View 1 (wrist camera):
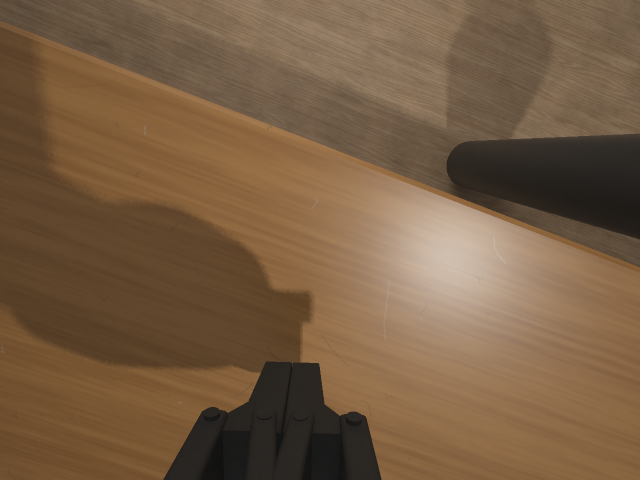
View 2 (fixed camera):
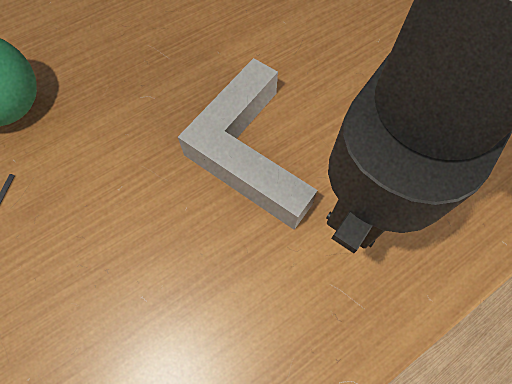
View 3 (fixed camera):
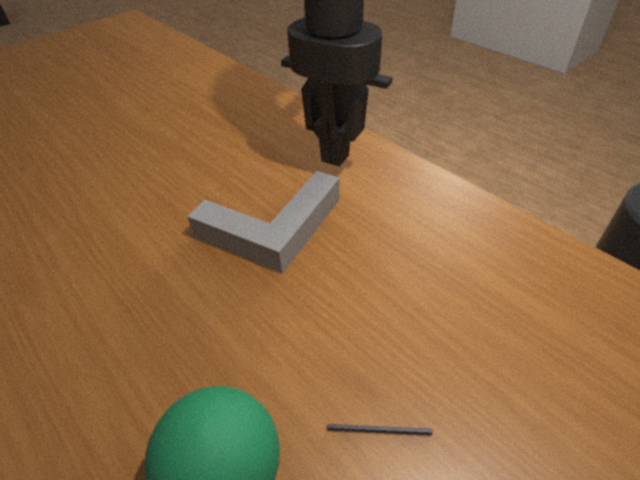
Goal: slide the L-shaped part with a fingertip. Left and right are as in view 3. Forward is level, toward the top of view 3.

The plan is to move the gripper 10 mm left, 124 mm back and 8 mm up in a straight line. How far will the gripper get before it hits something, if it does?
About 22 mm
